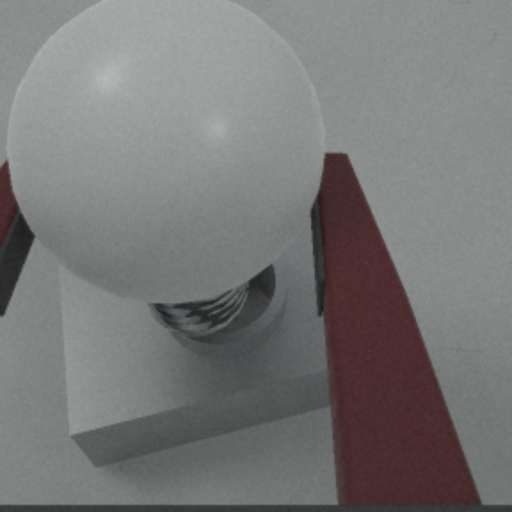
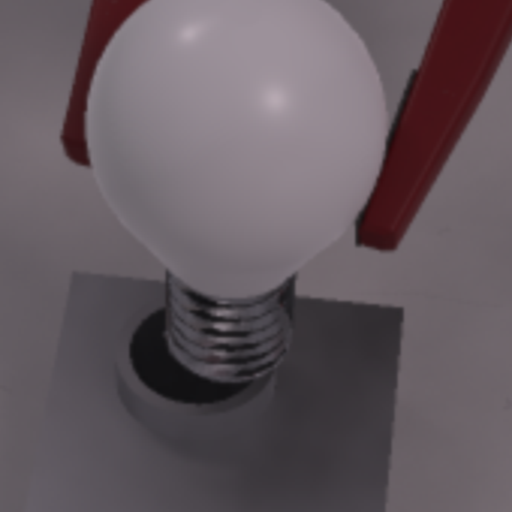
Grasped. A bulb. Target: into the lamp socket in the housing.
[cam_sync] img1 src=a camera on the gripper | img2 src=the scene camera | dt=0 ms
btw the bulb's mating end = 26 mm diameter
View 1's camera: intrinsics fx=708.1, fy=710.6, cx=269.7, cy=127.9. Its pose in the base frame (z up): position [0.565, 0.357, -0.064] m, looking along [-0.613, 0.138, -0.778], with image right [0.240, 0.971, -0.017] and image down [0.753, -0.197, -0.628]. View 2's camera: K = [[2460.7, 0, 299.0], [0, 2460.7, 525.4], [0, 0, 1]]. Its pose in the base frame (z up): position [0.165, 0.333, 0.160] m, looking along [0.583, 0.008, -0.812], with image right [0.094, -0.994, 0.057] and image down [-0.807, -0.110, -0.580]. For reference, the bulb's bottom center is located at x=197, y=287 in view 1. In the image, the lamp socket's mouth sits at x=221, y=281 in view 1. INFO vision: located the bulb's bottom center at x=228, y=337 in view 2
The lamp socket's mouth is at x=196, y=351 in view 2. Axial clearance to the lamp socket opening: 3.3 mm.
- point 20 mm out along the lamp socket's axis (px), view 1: x=215, y=240
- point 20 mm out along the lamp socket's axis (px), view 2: x=198, y=286
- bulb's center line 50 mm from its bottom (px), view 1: x=175, y=171
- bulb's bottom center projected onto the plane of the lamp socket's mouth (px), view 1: x=198, y=293
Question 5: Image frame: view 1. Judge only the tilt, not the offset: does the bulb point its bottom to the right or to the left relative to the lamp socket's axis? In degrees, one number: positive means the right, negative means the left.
-1
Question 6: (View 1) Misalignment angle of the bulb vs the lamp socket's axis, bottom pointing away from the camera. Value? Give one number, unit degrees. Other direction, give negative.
1
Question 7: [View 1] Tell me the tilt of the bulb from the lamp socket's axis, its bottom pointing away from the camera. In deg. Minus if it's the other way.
1
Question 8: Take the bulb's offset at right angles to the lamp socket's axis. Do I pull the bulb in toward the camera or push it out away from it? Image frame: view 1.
Push it out away from the camera, 2 mm.
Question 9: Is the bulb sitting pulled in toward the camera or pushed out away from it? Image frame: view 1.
Pulled in toward the camera, 2 mm.
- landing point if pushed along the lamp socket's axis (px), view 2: x=228, y=348
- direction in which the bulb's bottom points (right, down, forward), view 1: [0.00, 0.61, 0.79]
